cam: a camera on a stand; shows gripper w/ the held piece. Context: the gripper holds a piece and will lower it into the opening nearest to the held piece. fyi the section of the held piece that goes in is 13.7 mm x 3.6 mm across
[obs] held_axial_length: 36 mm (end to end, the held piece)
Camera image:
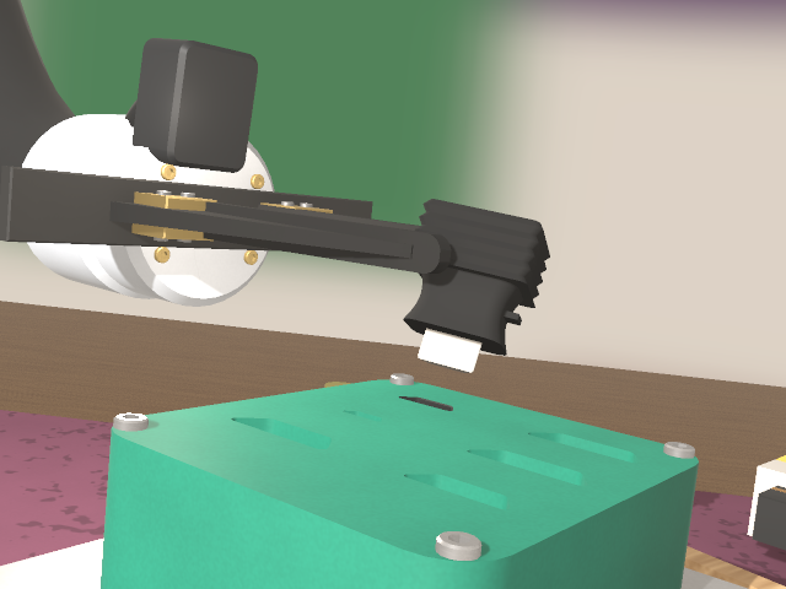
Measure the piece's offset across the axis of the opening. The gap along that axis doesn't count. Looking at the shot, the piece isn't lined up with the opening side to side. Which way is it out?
Right

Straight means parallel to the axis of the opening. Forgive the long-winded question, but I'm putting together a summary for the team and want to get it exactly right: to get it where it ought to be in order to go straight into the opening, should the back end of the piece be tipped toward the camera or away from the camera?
Toward

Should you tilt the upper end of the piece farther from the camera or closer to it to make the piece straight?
closer

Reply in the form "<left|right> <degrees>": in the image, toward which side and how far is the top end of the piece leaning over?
right 11

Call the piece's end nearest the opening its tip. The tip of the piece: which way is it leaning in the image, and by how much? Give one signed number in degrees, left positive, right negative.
11°

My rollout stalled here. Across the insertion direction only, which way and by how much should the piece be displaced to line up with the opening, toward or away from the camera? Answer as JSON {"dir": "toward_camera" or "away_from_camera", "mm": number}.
{"dir": "away_from_camera", "mm": 2.9}
